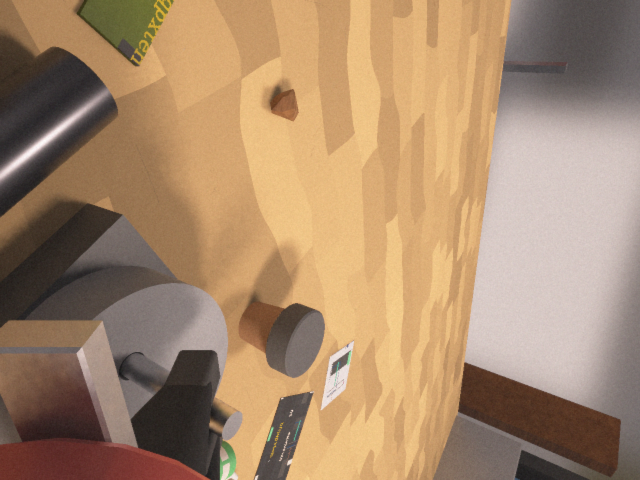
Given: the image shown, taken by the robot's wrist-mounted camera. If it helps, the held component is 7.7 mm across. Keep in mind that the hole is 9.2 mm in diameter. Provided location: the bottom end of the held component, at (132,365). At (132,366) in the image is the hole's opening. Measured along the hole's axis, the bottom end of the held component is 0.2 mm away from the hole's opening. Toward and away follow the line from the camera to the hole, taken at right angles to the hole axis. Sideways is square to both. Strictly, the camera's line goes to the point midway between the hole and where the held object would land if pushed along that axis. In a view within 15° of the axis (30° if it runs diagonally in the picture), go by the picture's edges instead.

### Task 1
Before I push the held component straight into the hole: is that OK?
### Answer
Yes. It's lined up and straight, so push it straight in.

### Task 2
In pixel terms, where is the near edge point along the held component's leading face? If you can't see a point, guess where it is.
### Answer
(124,360)

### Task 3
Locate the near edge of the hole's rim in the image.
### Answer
(123,360)

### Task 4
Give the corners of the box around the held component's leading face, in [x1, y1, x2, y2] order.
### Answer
[121, 353, 143, 377]

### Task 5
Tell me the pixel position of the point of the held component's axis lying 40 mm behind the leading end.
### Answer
(227,422)

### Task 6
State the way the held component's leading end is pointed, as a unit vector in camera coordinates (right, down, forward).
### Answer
[-0.84, -0.23, 0.48]

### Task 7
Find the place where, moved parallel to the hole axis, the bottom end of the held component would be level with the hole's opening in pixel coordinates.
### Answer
(132,364)

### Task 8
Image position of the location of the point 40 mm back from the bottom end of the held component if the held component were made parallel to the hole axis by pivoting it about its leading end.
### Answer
(227,422)

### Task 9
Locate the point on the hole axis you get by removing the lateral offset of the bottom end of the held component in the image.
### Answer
(132,366)
